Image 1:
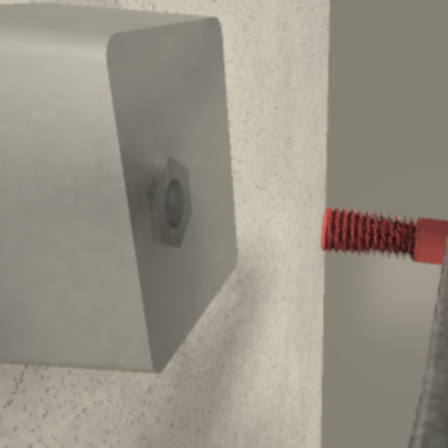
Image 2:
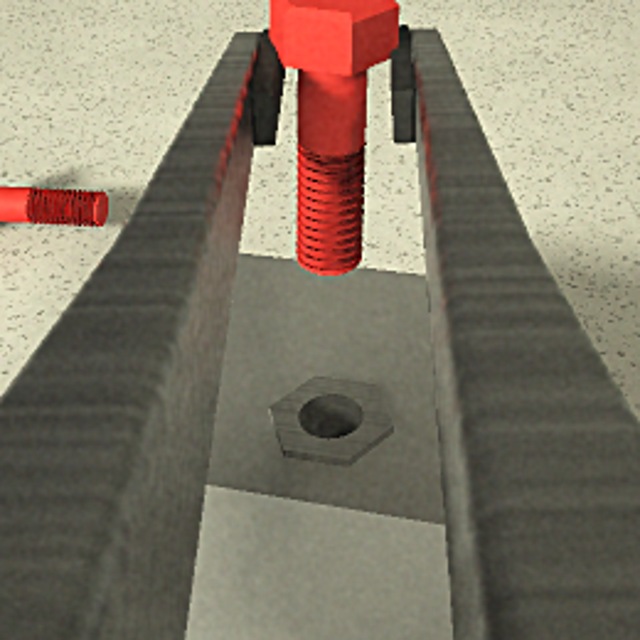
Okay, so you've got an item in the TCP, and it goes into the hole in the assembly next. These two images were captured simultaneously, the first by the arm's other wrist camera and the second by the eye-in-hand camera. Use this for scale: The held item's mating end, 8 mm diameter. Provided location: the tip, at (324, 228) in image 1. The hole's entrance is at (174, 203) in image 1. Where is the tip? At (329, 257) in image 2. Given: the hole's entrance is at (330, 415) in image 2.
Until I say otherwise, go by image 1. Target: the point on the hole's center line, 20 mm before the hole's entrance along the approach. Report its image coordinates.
(291, 212)

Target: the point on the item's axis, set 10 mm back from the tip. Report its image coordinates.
(383, 235)

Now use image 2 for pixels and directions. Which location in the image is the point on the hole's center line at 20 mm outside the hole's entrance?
(324, 286)

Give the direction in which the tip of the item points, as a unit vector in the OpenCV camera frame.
[-0.02, 0.92, 0.40]

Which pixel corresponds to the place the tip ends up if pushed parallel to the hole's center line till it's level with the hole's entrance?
(336, 431)

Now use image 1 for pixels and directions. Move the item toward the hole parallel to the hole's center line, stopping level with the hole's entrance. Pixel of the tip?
(169, 217)

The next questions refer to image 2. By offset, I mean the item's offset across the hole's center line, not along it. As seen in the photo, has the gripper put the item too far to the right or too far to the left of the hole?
It has put it too far to the right.

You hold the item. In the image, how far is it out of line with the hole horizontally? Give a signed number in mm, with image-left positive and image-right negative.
-0.7 mm

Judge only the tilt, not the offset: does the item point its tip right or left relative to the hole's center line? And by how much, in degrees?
Left, 3 degrees

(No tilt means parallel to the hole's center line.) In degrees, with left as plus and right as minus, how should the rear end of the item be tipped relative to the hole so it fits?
+3°

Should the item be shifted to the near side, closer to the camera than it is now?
No

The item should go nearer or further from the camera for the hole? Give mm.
Further, 3.0 mm.

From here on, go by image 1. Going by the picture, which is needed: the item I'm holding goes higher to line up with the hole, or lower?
higher

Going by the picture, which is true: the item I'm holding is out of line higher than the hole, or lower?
lower
